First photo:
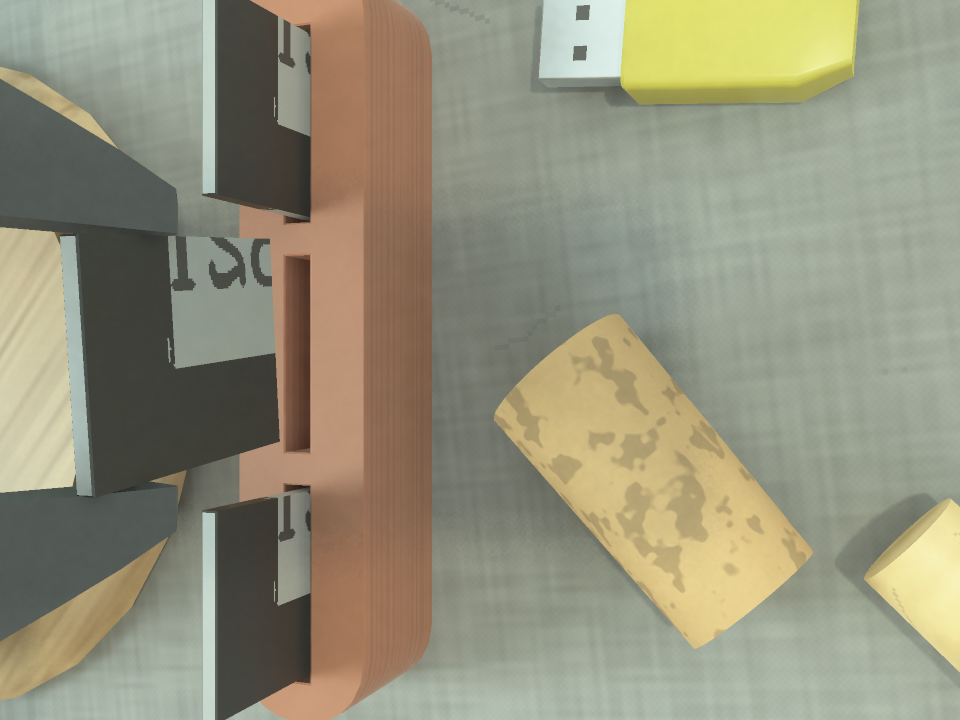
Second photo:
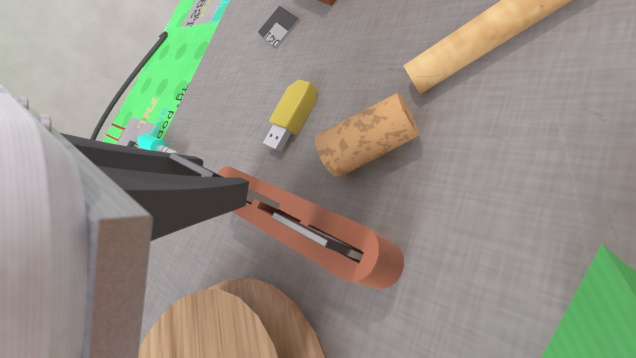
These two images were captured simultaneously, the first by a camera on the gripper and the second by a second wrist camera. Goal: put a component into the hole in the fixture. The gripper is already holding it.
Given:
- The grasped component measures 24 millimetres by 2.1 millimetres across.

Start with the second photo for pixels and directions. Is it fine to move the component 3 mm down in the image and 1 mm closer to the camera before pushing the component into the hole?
Not yet. Swing the component's back end 5° farther from the camera, pivoting on its leading end. Then make that move, and guide it straight in.
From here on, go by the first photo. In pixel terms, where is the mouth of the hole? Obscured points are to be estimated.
[297, 353]
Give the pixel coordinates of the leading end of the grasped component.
[268, 340]
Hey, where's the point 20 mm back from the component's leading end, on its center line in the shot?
[160, 355]
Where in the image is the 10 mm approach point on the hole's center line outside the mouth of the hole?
[254, 353]
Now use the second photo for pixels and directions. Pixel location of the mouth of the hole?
[277, 213]
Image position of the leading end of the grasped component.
[258, 195]
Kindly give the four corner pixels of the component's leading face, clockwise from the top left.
[239, 184], [281, 204], [278, 209], [237, 188]
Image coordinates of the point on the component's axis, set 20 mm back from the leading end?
[219, 178]
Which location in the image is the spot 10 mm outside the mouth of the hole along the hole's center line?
[260, 206]
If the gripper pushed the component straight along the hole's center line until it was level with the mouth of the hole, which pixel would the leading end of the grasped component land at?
[278, 205]
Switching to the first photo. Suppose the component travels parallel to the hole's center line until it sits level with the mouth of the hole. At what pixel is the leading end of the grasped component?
[318, 342]
